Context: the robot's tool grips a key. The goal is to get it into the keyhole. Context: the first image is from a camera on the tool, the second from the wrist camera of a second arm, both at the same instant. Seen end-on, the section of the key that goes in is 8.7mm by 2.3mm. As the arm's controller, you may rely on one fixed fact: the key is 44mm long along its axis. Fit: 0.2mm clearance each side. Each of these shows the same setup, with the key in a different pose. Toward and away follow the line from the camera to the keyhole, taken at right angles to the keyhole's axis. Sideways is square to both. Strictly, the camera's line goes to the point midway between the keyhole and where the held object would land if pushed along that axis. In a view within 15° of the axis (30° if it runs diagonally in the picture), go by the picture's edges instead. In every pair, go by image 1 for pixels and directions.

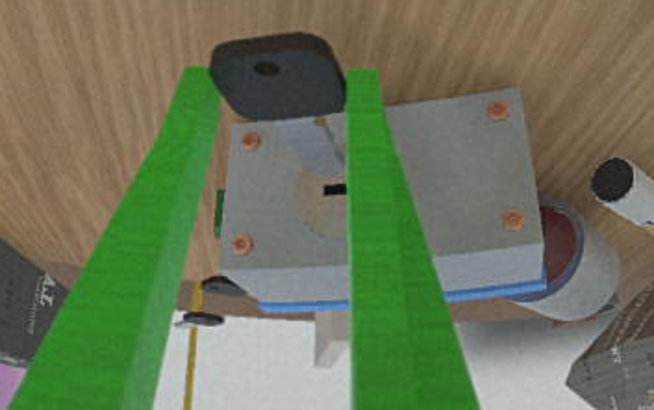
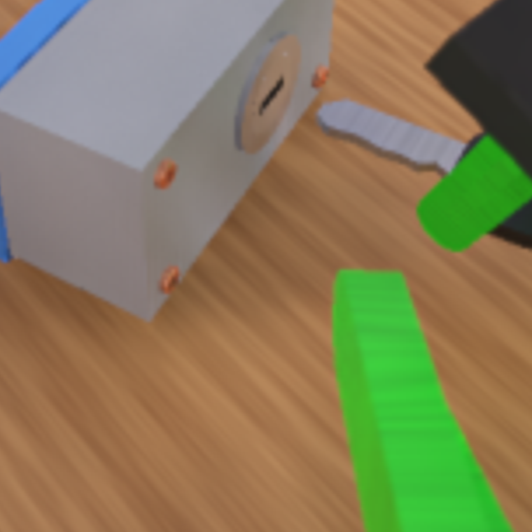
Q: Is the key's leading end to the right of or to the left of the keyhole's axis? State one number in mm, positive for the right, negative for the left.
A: 0.1

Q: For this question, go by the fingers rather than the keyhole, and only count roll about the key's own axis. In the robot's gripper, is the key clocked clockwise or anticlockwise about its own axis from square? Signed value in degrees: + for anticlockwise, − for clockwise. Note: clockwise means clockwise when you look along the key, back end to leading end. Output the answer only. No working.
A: -0.2

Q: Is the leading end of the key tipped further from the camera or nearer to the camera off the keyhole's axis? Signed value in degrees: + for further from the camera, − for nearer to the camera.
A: 0.0

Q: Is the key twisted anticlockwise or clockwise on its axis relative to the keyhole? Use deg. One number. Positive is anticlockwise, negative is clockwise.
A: 0.0

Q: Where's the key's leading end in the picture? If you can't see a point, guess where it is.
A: (333, 170)

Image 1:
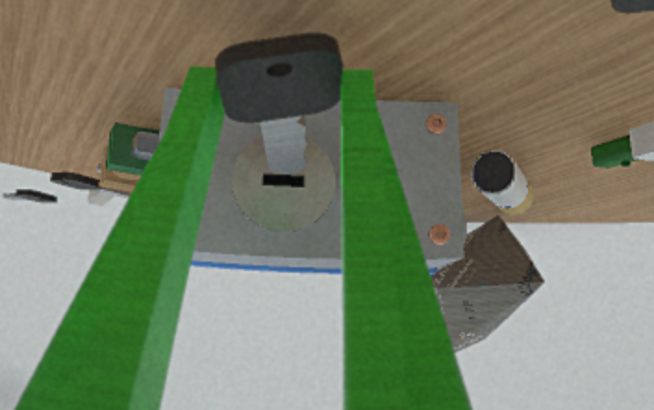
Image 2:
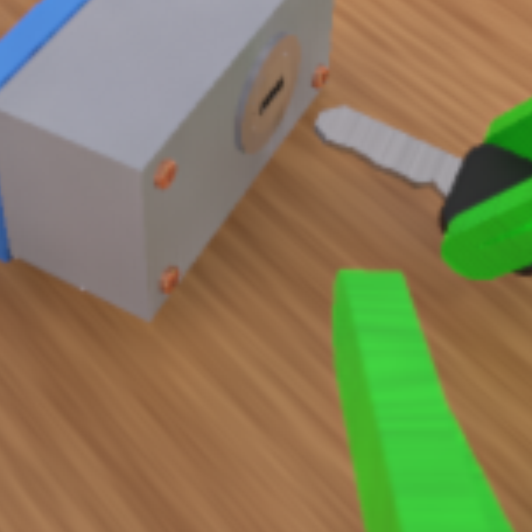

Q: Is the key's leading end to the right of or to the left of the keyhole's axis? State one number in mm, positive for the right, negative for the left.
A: 1.2

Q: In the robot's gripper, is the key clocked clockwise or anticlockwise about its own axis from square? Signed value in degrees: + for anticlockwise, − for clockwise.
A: 11.2

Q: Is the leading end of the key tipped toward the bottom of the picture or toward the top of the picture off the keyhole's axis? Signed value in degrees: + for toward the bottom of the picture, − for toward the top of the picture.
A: 11.3

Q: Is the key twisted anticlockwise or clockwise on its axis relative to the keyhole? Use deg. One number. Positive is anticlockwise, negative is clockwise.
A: 11.2

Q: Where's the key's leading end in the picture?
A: (291, 168)

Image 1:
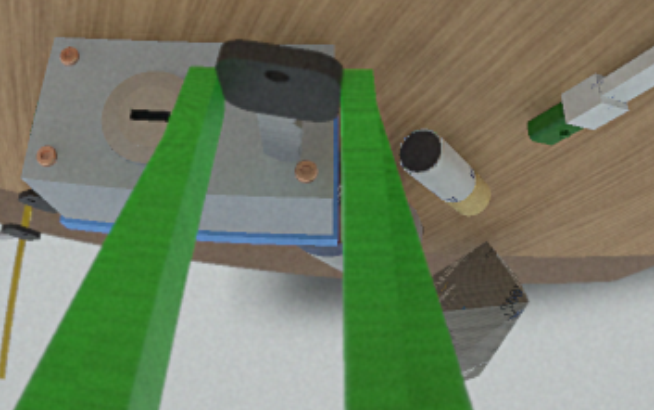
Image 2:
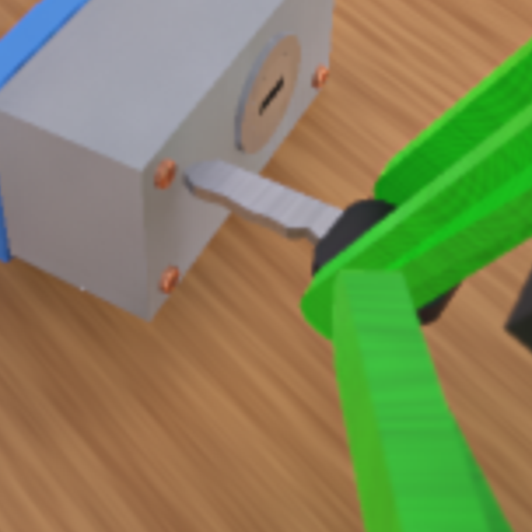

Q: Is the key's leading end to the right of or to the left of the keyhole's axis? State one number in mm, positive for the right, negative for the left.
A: 24.1

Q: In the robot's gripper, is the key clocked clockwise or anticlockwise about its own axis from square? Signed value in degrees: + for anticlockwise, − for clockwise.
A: -8.4

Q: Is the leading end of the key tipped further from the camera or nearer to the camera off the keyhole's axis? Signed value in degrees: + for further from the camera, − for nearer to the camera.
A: 2.6

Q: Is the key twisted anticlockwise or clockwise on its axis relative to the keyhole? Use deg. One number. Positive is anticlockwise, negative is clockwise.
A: -8.4

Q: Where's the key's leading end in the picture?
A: (286, 156)

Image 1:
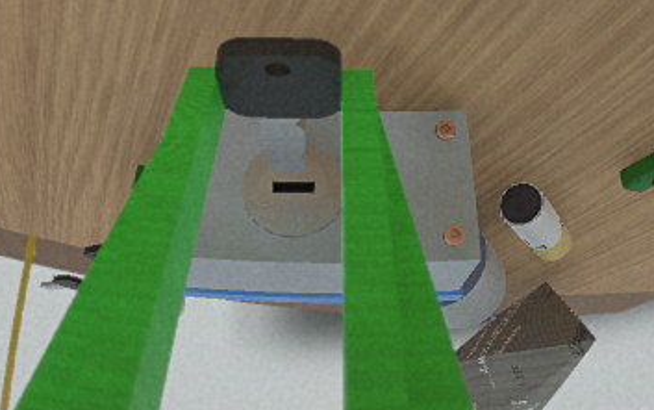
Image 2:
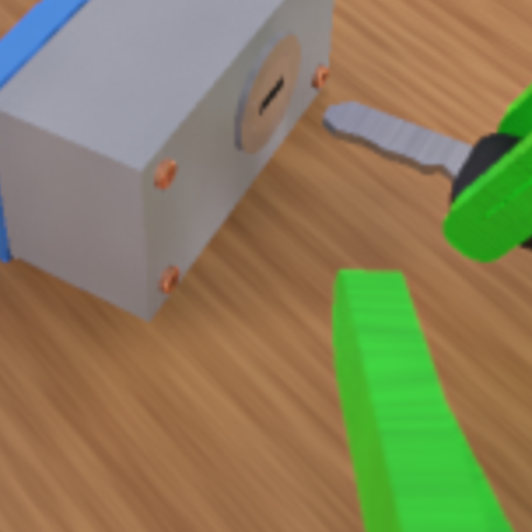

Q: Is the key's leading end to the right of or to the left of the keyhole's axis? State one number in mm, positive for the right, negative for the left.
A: 0.0

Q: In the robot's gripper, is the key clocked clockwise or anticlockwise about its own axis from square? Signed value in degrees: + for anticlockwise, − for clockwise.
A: 0.0

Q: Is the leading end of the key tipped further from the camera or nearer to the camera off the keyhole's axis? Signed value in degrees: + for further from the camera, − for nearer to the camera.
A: 0.0

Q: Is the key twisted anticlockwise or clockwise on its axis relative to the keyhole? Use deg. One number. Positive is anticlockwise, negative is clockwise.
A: 0.0

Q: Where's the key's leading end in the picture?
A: (290, 168)

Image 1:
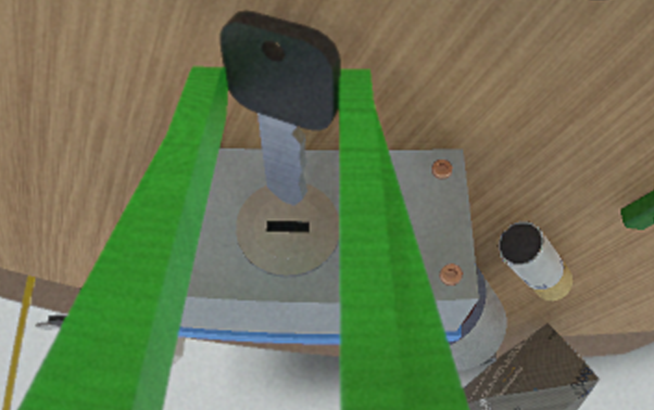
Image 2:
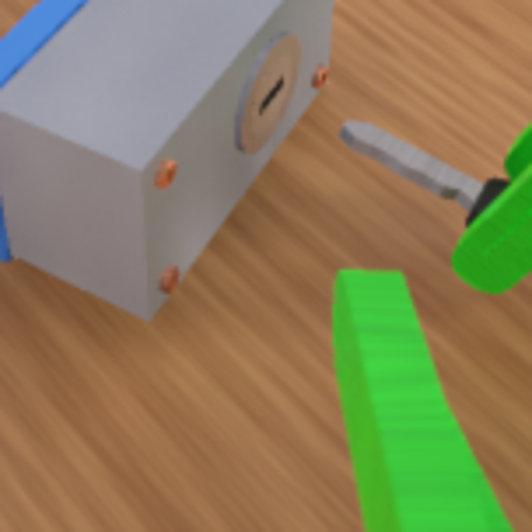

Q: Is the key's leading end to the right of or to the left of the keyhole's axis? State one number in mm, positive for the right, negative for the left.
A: 1.4

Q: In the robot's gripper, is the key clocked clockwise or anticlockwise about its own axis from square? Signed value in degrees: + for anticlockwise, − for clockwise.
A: -22.7

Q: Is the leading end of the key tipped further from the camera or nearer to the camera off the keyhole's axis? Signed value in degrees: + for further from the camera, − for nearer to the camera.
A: -10.8

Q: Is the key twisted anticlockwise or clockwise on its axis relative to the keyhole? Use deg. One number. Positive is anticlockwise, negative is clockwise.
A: -22.6

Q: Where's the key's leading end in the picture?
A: (290, 199)
